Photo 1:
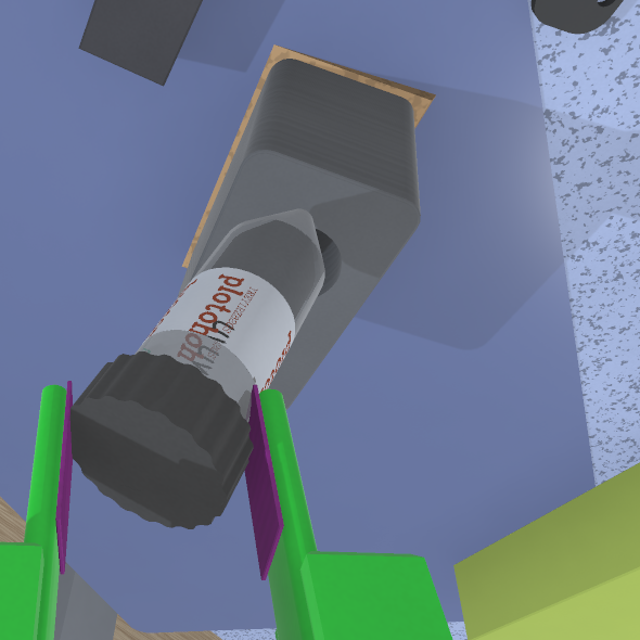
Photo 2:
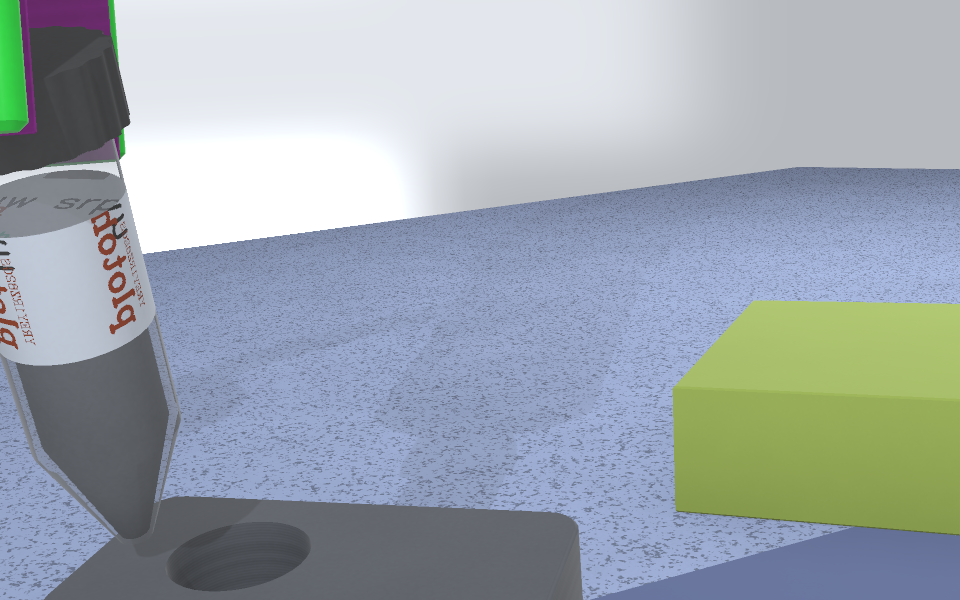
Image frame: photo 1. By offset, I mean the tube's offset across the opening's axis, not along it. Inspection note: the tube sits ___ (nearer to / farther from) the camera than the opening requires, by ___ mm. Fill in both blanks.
Nearer to, 16.1 mm

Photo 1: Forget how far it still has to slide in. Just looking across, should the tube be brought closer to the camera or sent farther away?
farther away

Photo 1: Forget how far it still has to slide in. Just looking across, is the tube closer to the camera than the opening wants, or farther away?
closer

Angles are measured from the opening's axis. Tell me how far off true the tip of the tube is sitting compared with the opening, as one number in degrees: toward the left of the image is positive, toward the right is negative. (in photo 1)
-13°
